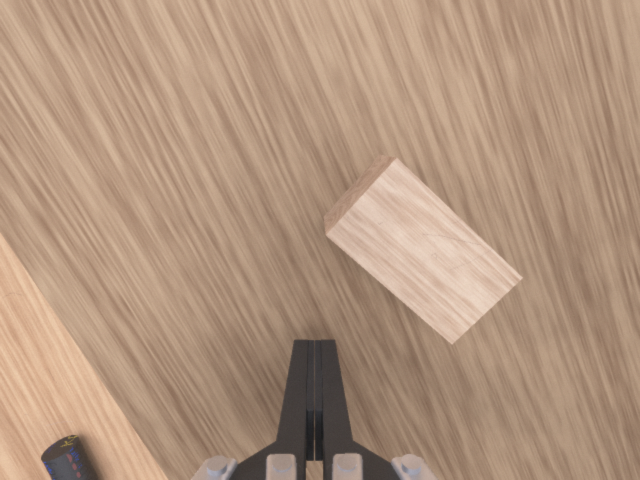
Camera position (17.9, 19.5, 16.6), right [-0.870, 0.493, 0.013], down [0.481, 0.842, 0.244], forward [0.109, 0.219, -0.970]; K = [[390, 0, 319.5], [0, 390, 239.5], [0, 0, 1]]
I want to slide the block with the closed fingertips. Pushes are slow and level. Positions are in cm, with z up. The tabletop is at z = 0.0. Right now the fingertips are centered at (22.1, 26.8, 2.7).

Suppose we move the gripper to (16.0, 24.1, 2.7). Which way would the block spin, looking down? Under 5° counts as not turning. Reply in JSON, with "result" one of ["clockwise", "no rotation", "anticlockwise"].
{"result": "clockwise"}

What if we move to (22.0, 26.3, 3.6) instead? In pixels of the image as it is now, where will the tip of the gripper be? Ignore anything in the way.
(309, 361)

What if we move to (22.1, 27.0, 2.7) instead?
(316, 363)
